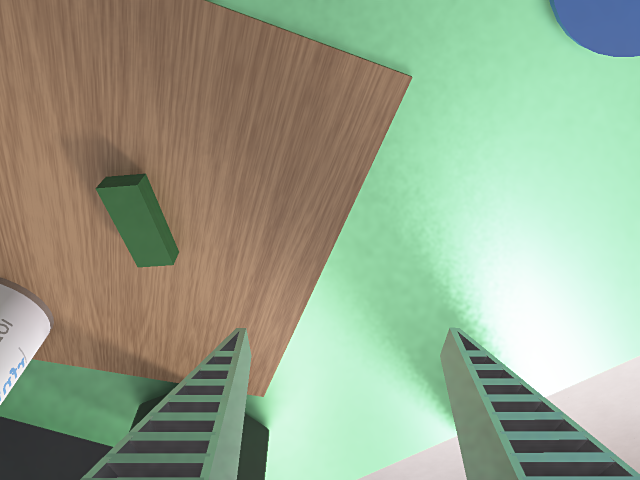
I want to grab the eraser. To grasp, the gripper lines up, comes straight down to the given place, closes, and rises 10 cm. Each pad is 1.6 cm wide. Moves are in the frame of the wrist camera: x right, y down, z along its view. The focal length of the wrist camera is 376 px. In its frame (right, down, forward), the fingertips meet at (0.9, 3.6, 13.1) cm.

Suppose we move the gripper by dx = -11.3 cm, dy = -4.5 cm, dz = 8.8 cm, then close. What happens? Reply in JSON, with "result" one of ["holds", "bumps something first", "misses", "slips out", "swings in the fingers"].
{"result": "holds"}
